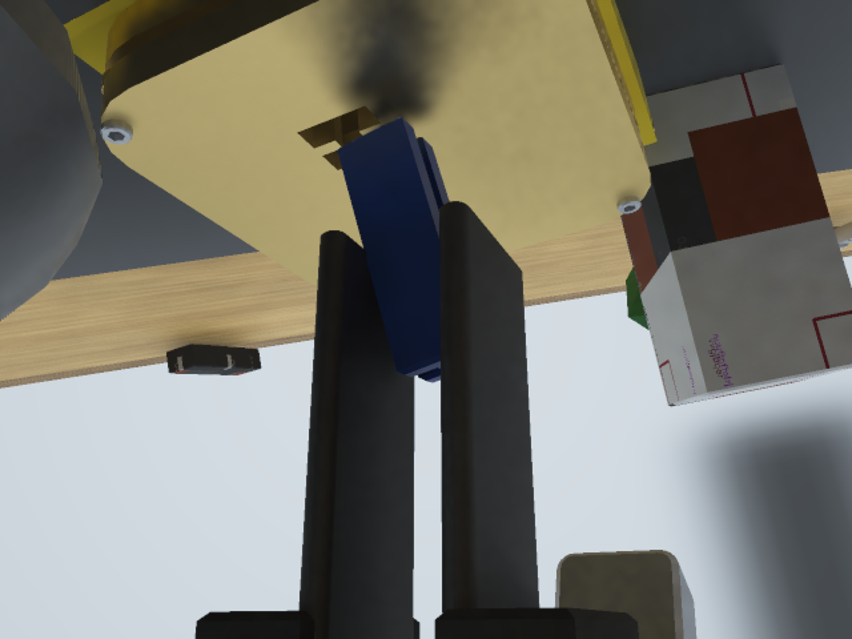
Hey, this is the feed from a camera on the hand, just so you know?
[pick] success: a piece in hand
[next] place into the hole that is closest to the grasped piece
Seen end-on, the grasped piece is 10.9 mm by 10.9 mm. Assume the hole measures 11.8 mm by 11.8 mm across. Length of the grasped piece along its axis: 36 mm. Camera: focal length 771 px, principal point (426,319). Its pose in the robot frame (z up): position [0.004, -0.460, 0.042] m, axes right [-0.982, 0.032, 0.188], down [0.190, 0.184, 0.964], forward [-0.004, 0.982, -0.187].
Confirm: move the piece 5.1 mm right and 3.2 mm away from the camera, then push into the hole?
No. That move goes the wrong way. Swing the piece's rear end 10 degrees left and 4 degrees toward the camera, pivoting on its tip. Move the piece 5.1 mm left and 3.2 mm away from the camera. Then guide it straight in.
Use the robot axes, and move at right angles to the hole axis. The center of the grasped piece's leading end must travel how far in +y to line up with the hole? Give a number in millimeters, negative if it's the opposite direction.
2.7
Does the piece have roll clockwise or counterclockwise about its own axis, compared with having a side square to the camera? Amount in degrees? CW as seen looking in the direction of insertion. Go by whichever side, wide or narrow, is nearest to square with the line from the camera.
19 degrees counterclockwise
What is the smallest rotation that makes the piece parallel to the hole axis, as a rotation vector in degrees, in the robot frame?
[5, 9, 2]
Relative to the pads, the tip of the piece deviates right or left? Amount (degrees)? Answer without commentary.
12 degrees left
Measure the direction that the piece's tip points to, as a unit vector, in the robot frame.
[0.08, 0.12, -0.99]
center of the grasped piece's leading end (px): (384,144)
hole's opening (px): (350,139)
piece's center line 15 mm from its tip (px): (410,232)
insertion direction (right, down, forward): [-0.09, -0.92, 0.39]
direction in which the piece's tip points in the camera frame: [-0.26, -0.91, 0.31]
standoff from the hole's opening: 3.6 mm
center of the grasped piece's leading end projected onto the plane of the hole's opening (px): (383,124)
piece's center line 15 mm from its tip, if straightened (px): (392,232)
